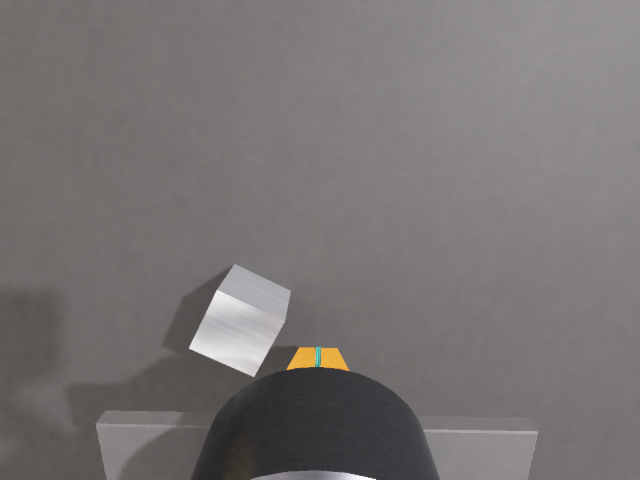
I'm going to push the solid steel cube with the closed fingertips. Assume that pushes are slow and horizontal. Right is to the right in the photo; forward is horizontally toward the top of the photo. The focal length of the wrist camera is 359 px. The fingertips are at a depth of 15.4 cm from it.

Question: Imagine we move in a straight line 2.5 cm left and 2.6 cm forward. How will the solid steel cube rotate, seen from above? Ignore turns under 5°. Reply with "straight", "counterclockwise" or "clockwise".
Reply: counterclockwise

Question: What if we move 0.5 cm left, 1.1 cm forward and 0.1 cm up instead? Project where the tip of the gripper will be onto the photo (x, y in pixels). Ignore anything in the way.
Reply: (305, 330)
